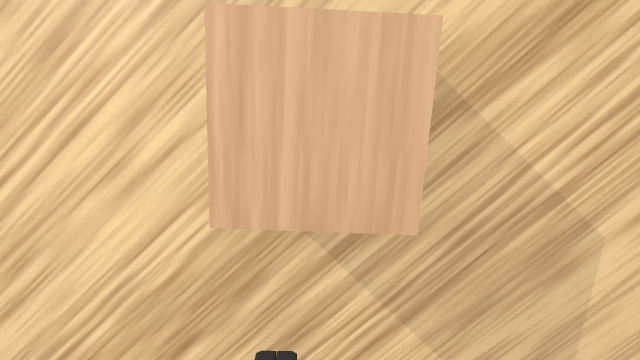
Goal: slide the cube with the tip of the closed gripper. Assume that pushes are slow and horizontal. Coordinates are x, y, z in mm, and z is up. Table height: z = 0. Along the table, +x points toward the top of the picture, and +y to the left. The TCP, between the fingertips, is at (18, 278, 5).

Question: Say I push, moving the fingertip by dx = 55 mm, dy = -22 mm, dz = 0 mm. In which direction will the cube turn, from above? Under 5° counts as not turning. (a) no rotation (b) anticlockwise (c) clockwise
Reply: b
